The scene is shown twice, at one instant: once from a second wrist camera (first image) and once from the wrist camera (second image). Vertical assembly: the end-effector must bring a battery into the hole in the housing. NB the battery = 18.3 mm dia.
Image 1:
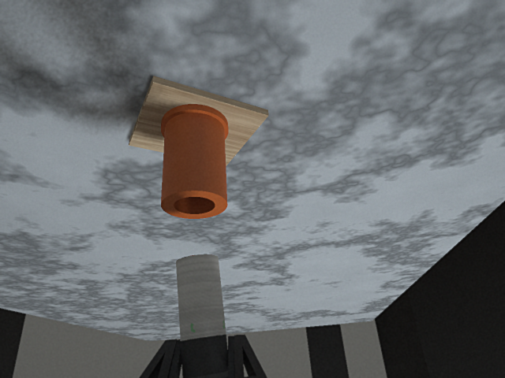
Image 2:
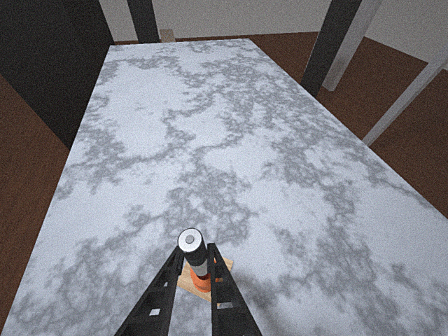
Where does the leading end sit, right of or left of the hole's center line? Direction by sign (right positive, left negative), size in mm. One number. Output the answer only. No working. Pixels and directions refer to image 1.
1
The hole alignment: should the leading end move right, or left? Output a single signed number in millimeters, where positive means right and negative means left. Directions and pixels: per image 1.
-1
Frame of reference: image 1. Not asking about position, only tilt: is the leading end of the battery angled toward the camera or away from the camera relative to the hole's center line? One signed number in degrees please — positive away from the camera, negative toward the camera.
-4
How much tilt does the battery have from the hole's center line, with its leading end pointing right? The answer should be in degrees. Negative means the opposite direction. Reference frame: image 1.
-5
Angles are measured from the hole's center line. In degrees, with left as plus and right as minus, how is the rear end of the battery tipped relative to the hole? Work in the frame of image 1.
-5°
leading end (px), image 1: (197, 259)
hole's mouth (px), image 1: (194, 205)
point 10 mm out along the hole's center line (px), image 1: (194, 225)
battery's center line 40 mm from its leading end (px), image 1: (205, 359)
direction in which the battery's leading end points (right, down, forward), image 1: [-0.14, -0.91, 0.38]
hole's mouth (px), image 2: (204, 270)
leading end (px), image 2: (201, 265)
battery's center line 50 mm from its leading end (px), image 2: (193, 247)
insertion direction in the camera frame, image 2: [-0.02, 0.62, 0.79]
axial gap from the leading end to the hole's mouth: 26 mm
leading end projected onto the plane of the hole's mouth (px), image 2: (203, 270)
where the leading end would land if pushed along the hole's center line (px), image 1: (197, 205)
